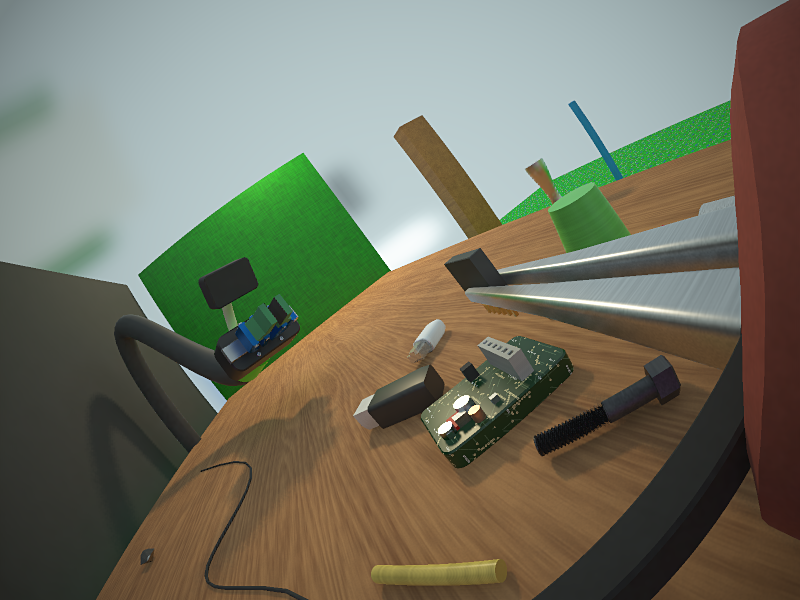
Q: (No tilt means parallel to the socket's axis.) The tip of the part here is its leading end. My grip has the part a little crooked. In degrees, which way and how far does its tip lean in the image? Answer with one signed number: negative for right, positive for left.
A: -3°
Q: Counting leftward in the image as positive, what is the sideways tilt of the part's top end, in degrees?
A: 3°
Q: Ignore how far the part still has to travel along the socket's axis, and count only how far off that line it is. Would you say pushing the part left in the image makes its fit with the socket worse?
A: No
